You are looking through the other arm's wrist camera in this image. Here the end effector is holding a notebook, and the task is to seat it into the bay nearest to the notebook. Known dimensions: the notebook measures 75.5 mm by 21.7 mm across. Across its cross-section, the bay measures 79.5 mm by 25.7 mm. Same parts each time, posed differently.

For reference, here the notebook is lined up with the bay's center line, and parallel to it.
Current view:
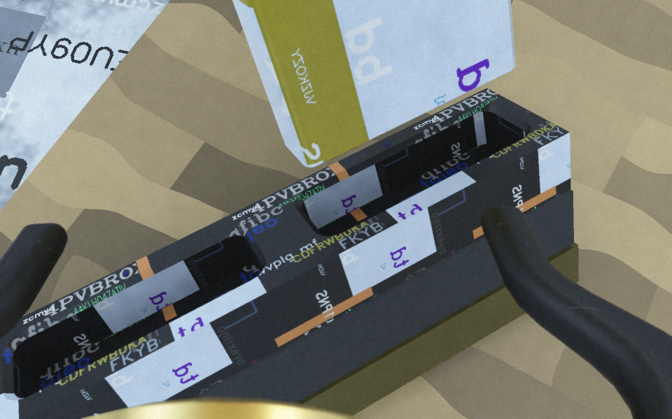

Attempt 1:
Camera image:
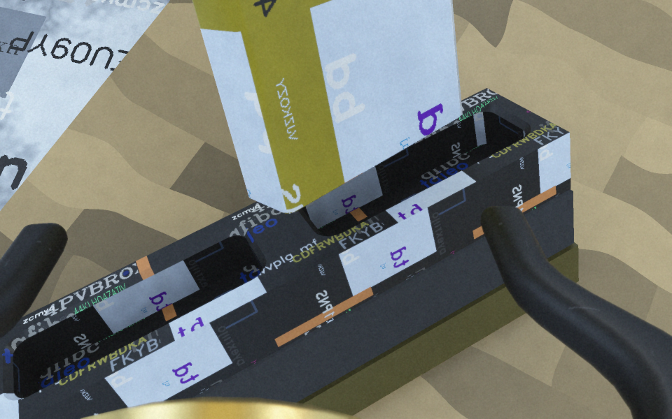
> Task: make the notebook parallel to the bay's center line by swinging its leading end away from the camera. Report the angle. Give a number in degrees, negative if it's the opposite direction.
9
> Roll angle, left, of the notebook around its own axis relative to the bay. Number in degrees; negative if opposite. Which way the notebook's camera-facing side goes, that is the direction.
-18
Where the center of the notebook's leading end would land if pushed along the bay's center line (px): (373, 194)

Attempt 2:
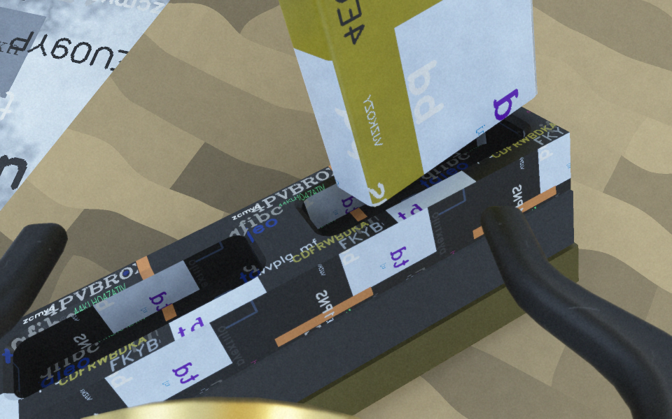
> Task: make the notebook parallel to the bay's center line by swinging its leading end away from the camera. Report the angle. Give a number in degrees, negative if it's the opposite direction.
0
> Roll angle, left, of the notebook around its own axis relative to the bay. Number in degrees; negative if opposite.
-11
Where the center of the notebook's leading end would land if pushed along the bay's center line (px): (441, 153)

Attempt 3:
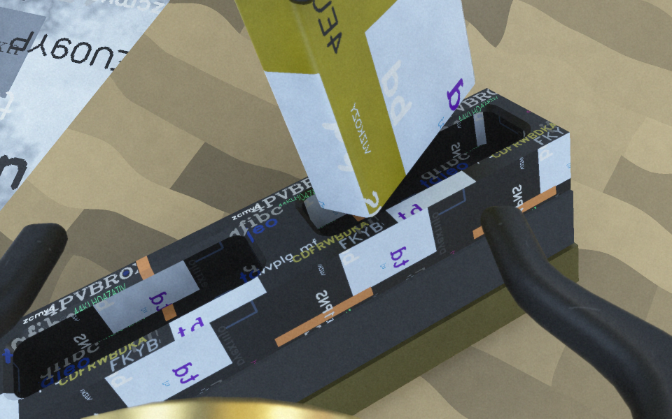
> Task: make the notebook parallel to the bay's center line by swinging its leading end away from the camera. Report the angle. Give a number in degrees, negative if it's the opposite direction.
-1
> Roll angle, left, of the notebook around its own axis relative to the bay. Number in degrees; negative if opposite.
-30
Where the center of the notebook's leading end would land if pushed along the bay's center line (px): (406, 159)

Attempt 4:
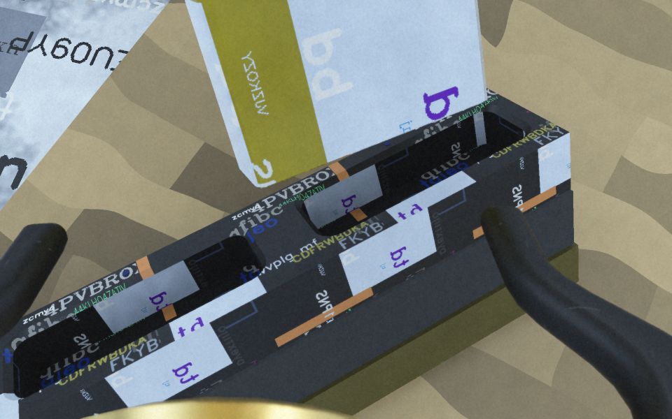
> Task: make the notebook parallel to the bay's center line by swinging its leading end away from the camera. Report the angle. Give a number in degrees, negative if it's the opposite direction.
10
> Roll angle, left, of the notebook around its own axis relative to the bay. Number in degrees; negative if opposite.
-1
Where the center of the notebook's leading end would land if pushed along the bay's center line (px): (381, 198)

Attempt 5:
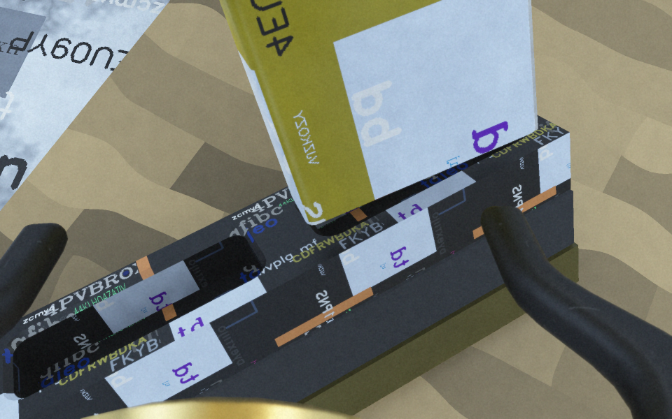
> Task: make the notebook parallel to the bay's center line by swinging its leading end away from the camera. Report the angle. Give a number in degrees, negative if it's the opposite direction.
1
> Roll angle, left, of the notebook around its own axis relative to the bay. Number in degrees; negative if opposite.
6
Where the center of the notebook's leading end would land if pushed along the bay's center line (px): (419, 194)

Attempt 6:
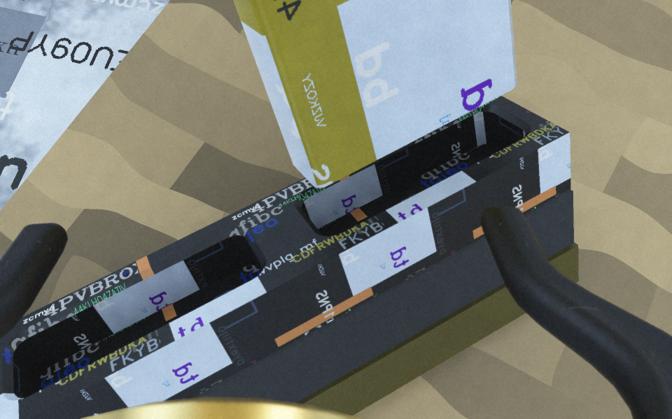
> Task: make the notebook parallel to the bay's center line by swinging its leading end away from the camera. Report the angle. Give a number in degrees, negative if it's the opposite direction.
0
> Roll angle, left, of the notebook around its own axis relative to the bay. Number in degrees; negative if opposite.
-1
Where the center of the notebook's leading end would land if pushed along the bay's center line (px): (413, 165)

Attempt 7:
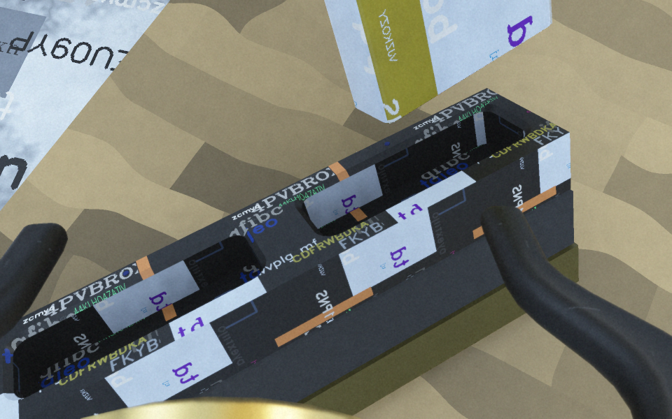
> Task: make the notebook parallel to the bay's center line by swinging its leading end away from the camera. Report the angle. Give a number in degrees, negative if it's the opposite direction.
-1
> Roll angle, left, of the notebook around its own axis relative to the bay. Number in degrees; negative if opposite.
-8
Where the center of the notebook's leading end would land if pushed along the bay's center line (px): (461, 112)
